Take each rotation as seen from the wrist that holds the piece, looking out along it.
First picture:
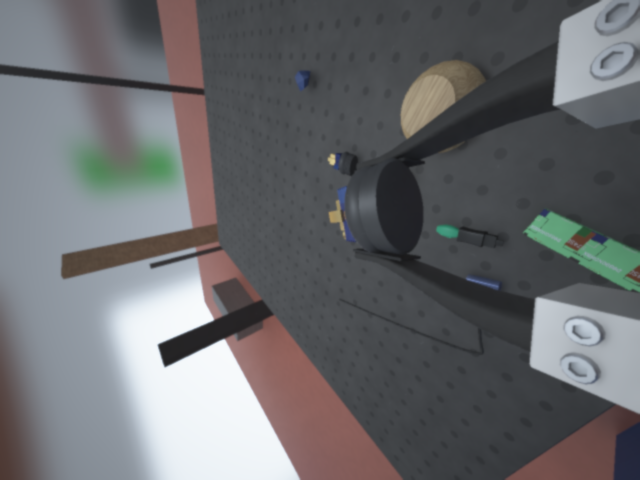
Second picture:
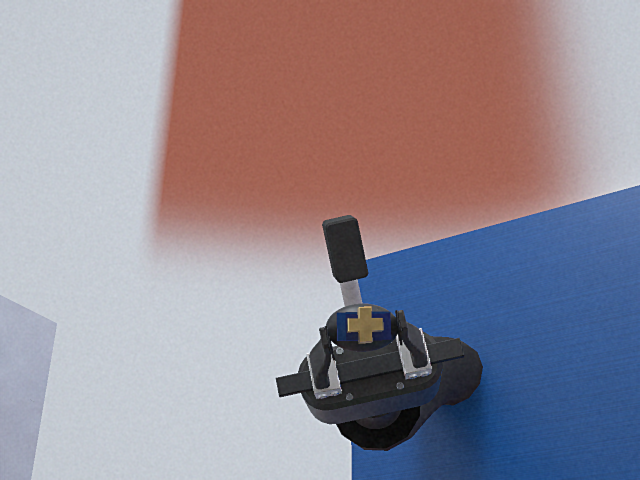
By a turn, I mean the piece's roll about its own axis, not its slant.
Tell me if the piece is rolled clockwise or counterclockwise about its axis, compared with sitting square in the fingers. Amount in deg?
counterclockwise, 11 degrees
